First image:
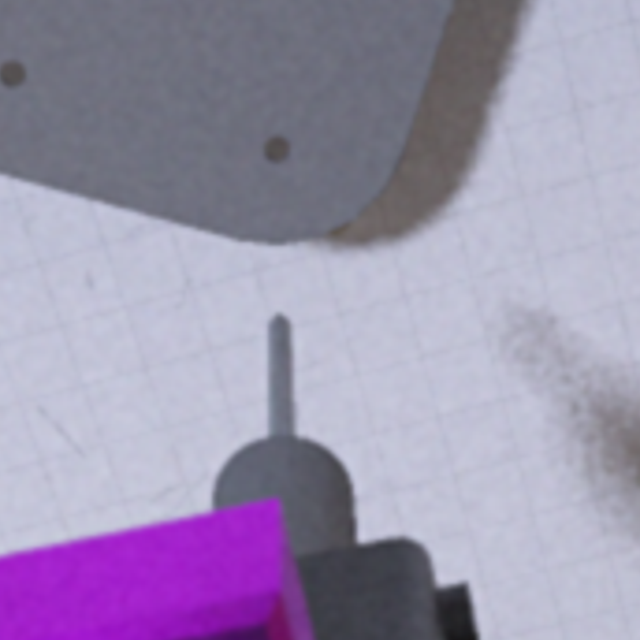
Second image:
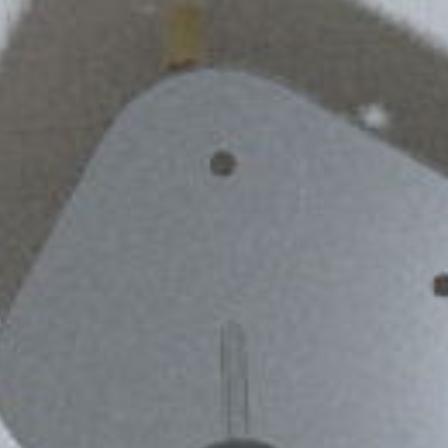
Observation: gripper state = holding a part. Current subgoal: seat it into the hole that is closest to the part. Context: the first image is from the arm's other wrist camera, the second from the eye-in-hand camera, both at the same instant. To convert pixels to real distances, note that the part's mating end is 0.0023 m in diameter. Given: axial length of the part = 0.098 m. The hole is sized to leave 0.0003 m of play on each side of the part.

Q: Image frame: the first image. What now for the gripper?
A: It's lined up and straight, so guide it straight in.
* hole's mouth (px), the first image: [277, 149]
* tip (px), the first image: [279, 314]
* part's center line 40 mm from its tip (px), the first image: [283, 509]
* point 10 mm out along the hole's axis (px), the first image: [278, 181]
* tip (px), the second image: [231, 321]
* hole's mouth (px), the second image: [222, 163]
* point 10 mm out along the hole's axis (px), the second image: [223, 193]
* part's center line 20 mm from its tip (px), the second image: [235, 408]
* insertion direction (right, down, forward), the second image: [0.00, -0.54, 0.84]
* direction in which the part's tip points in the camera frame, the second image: [0.00, -0.54, 0.84]
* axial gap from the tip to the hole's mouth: 46 mm
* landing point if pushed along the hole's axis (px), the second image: [224, 163]
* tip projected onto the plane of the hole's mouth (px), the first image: [274, 150]
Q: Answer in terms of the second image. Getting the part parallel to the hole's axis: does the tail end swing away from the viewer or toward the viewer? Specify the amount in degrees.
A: 0 deg
